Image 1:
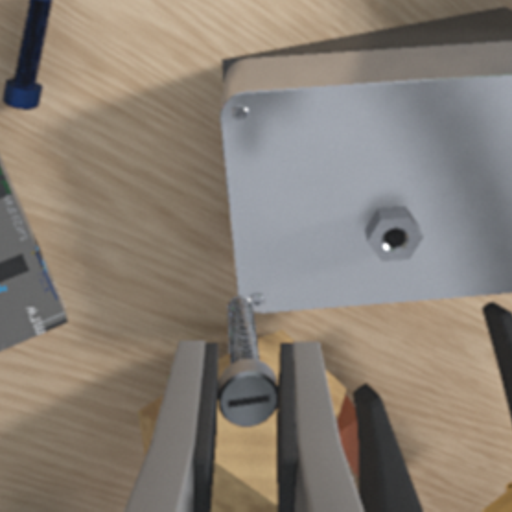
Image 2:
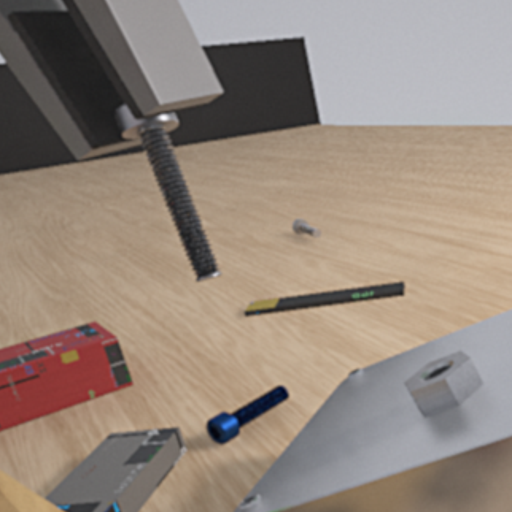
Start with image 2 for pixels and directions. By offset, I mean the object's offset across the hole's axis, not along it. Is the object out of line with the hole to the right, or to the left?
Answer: left

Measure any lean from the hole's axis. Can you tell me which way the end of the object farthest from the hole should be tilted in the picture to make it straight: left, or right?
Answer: Left

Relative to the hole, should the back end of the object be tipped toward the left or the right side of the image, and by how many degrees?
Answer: Toward the left side, 10.0 degrees

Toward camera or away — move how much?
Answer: 28.6 mm toward the camera.

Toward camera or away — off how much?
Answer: 28.6 mm away from the camera.

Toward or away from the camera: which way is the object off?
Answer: Away from the camera

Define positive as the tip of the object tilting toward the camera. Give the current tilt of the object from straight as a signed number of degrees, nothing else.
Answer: 6.6

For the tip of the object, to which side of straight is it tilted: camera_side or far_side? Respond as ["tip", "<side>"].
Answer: ["tip", "camera_side"]

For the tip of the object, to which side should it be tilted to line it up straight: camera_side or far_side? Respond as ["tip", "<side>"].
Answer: ["tip", "far_side"]
